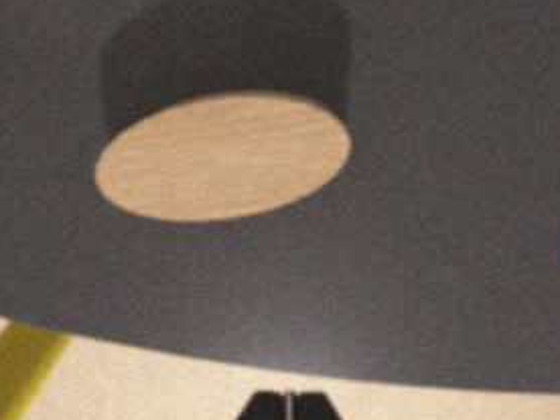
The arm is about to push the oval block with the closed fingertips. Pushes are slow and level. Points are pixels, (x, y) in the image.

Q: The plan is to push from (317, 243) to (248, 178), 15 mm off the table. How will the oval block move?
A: It slides along with almost no turn.
